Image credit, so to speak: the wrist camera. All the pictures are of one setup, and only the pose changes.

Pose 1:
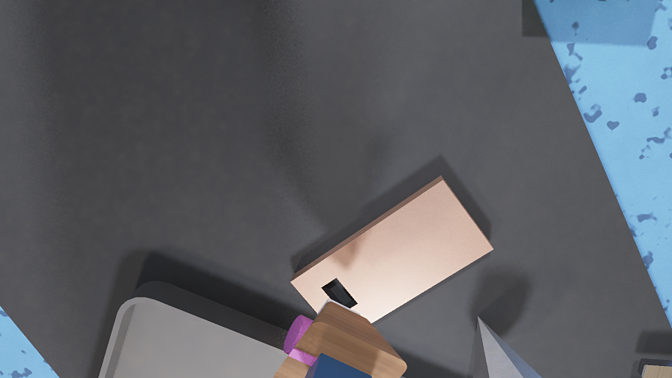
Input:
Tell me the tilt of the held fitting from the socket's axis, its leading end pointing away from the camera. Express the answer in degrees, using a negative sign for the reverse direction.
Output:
-5
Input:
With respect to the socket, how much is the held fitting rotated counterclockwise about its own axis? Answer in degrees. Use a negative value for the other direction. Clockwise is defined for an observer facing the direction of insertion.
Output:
21
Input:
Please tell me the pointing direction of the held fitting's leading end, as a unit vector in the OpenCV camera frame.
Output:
[0.00, -0.41, 0.91]

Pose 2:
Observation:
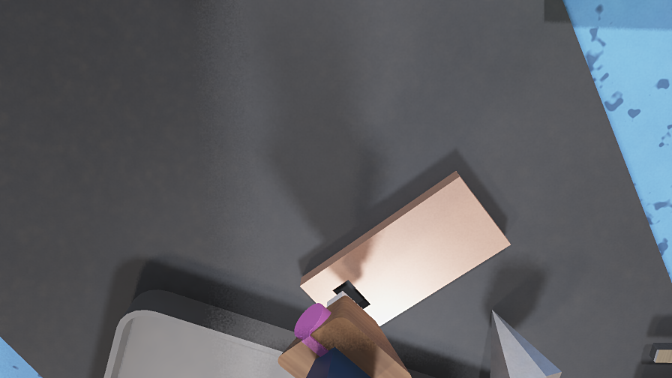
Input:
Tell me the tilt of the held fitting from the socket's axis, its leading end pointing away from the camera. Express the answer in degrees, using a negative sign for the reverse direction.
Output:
-4
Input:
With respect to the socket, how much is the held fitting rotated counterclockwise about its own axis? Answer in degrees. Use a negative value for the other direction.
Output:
4
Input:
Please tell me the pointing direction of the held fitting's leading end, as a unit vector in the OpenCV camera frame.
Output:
[0.05, -0.45, 0.89]

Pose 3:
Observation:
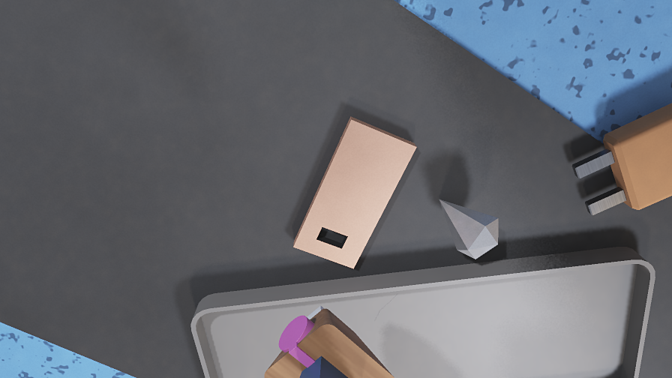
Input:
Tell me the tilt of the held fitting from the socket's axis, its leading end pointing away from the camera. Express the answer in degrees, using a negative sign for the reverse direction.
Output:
2
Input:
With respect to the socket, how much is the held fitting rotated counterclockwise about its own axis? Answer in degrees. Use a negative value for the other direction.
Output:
-24
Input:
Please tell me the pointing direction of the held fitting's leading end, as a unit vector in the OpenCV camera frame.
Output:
[-0.08, -0.36, 0.93]

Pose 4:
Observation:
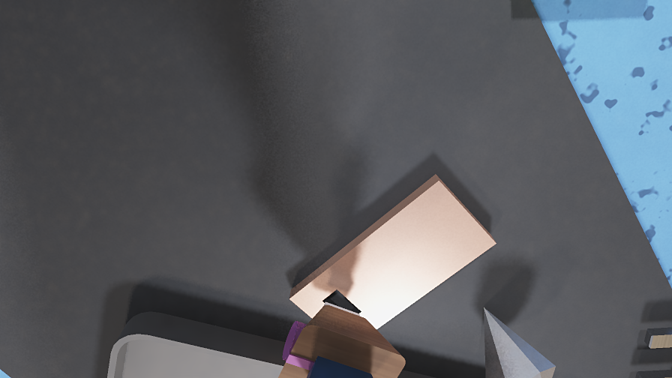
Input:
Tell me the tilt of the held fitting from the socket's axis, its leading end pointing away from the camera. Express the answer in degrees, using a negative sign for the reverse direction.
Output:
1
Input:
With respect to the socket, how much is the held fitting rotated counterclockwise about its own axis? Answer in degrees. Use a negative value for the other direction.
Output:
24
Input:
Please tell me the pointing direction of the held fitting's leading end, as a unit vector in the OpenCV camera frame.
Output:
[0.00, -0.39, 0.92]

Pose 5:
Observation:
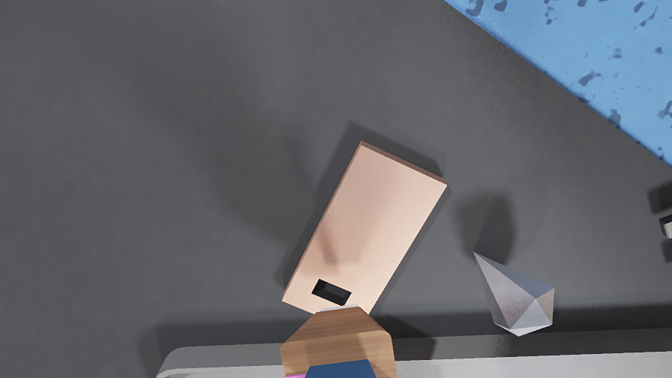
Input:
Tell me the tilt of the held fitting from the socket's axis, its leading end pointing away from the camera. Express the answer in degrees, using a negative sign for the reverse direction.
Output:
0
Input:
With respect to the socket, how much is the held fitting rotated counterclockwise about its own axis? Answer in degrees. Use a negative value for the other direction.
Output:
34
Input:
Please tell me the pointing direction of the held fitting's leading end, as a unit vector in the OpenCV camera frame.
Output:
[0.01, -0.38, 0.92]

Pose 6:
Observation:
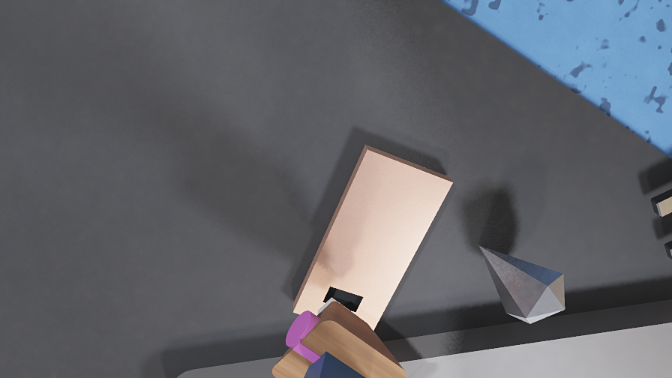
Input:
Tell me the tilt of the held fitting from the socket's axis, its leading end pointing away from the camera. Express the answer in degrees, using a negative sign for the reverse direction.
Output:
-1
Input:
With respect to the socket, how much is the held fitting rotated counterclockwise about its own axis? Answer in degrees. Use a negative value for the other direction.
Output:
-19
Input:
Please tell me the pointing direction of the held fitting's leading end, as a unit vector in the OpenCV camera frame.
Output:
[0.00, -0.41, 0.91]

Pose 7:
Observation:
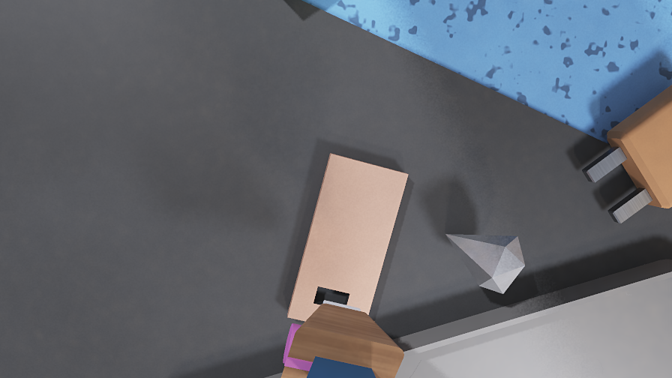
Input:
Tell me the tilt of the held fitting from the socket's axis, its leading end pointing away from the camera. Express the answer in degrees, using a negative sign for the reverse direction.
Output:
-15
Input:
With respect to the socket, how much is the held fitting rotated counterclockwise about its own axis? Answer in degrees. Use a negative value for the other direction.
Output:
0
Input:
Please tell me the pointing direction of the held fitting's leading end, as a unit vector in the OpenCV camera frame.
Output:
[0.00, -0.41, 0.91]

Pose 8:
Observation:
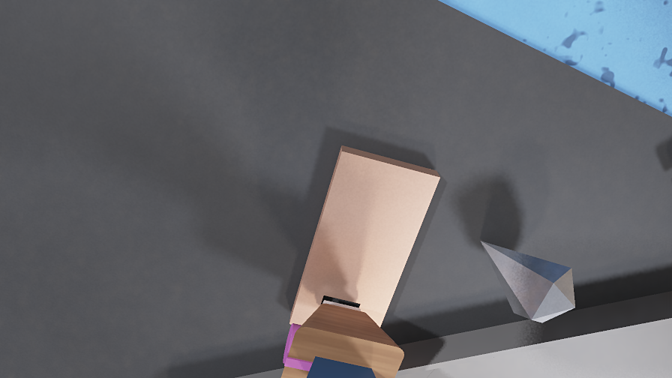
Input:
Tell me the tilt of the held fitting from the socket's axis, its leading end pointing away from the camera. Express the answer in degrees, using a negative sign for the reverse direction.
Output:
0
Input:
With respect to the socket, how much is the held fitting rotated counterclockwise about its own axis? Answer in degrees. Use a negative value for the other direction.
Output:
0
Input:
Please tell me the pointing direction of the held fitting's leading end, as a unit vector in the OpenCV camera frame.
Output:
[0.00, -0.41, 0.91]
